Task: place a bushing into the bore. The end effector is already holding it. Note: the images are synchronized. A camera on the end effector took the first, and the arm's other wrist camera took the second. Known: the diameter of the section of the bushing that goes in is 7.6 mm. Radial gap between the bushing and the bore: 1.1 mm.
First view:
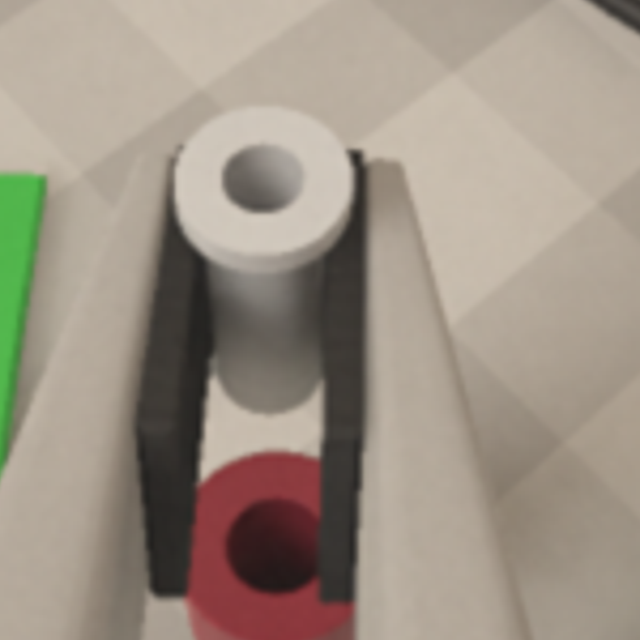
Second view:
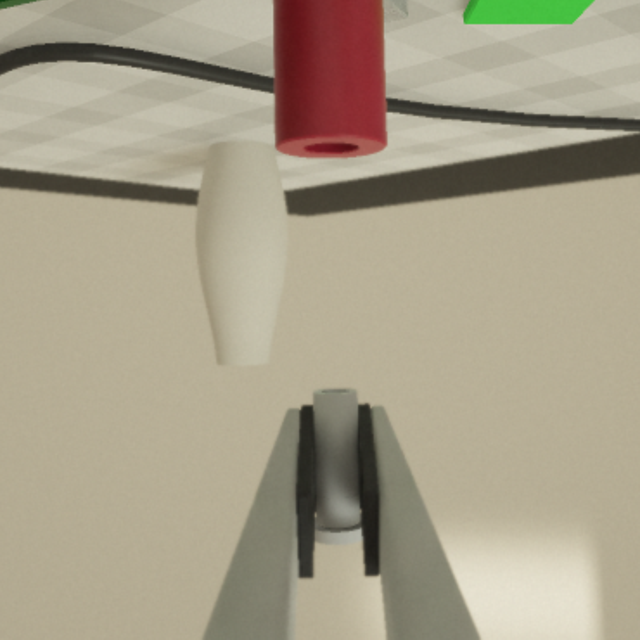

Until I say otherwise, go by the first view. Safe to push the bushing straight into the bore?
No. Tilt the bushing's tail end 2 degrees to the near side, pivoting on its tip. Then push it straight in.
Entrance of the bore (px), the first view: [276, 545]
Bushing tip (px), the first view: [269, 366]
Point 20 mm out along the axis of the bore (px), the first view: [273, 471]
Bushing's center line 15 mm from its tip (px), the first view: [265, 257]
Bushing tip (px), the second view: [335, 391]
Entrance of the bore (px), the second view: [331, 148]
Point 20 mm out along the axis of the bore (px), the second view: [333, 261]
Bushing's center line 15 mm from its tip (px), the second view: [337, 480]
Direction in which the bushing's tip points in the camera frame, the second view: [-0.02, -1.00, 0.06]
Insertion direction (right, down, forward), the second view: [-0.02, -0.99, 0.10]
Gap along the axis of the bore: 42.1 mm
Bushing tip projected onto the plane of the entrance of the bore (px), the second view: [330, 148]
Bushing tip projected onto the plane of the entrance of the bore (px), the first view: [278, 550]
